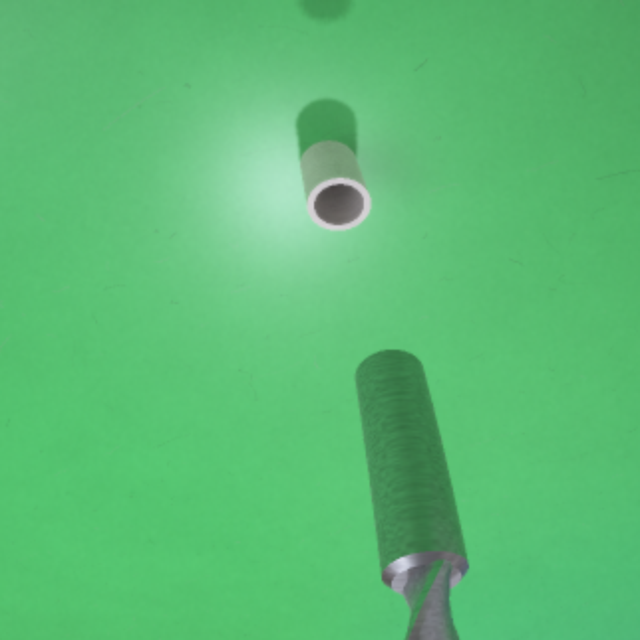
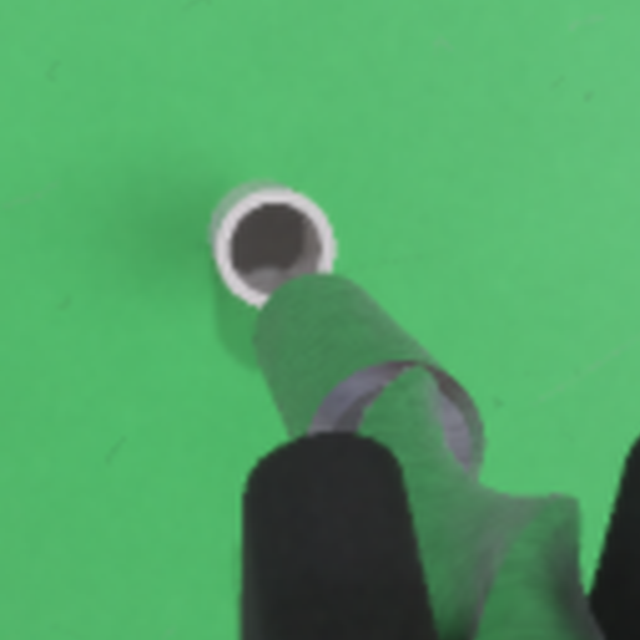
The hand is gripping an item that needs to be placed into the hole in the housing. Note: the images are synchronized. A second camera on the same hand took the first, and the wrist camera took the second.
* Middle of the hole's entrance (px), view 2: (275, 249)
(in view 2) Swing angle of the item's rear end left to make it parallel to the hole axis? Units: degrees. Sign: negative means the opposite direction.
1
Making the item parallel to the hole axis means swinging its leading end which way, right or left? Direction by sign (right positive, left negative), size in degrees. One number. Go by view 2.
1
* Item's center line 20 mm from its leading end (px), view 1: (407, 467)
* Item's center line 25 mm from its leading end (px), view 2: (365, 405)
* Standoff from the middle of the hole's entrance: 59 mm
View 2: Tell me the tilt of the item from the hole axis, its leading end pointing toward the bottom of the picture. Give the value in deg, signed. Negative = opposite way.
-2
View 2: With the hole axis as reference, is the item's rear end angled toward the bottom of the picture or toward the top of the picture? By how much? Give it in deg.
2° down
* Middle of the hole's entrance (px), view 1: (339, 204)
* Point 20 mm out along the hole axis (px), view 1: (350, 248)
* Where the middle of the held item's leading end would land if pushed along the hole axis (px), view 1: (345, 198)
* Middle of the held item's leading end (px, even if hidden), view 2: (317, 336)
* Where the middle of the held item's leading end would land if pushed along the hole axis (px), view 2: (265, 263)
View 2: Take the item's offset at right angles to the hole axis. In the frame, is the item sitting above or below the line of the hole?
Below
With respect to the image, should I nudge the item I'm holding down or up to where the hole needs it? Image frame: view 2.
up
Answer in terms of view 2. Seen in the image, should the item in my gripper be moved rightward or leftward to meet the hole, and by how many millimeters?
Rightward, 1 mm
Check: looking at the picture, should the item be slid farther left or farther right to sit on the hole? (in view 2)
Farther right
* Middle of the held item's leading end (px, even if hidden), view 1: (388, 370)
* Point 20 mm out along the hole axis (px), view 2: (290, 266)
